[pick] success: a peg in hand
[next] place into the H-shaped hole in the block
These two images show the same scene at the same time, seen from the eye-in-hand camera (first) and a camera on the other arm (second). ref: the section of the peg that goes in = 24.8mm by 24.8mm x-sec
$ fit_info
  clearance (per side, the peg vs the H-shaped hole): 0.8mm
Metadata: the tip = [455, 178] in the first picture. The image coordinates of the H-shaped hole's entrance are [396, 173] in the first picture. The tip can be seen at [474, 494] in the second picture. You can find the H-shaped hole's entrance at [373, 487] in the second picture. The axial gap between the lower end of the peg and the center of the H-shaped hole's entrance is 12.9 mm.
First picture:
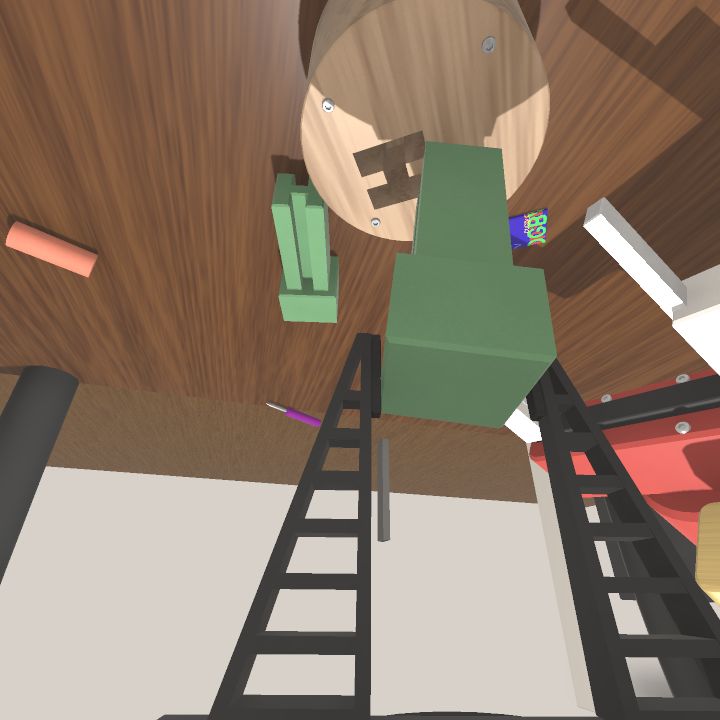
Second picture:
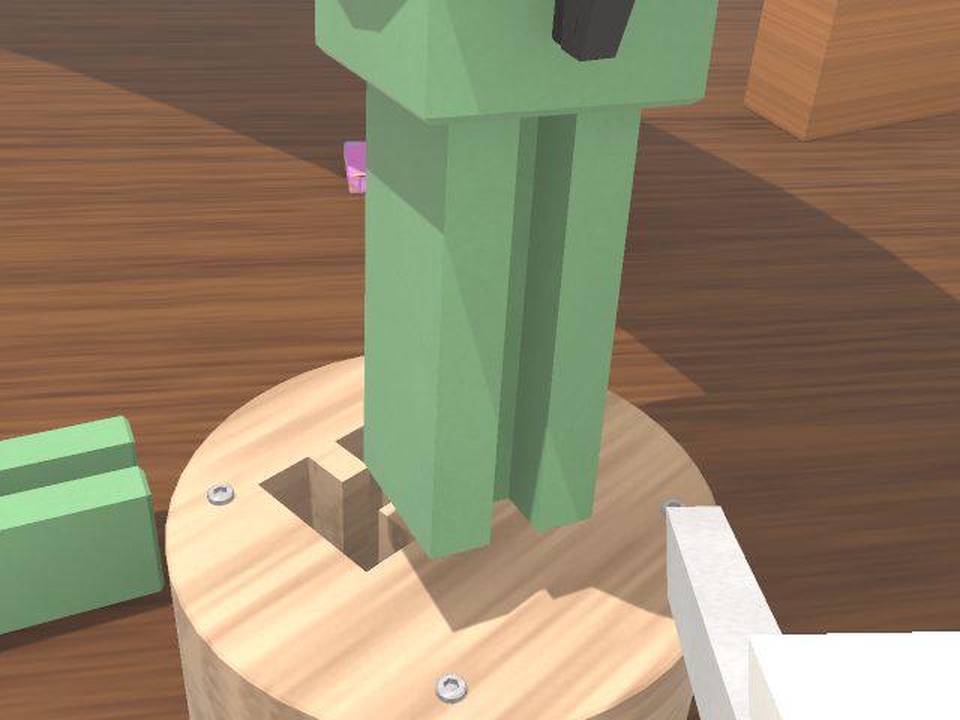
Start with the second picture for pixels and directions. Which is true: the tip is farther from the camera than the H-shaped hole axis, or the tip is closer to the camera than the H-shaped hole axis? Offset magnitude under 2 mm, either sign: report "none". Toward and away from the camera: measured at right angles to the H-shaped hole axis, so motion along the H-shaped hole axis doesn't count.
Closer

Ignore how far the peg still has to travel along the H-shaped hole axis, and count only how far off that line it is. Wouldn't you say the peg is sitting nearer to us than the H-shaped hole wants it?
Yes

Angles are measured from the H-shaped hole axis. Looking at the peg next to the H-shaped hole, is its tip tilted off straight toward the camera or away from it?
Its tip is tilted off toward the camera.

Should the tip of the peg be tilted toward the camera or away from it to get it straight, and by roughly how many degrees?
Away from the camera, 8°

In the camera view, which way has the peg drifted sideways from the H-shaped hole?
To the right

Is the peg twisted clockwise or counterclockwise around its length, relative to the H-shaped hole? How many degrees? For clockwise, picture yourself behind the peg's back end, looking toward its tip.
Clockwise, 21°

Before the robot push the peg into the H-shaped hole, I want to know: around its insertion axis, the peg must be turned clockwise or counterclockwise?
Counterclockwise
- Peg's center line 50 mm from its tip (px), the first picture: [454, 278]
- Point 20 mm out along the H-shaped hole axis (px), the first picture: [397, 208]
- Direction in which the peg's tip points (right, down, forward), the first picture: [0.13, -0.84, 0.53]
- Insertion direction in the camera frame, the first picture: [0.01, -0.87, 0.49]
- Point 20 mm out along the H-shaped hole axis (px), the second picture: [374, 389]
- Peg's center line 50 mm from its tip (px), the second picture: [494, 163]
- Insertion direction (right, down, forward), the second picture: [-0.06, 0.82, 0.57]
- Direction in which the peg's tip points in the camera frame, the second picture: [-0.06, 0.89, 0.46]
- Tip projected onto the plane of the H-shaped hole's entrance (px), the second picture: [469, 557]
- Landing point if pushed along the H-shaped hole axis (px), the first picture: [452, 156]
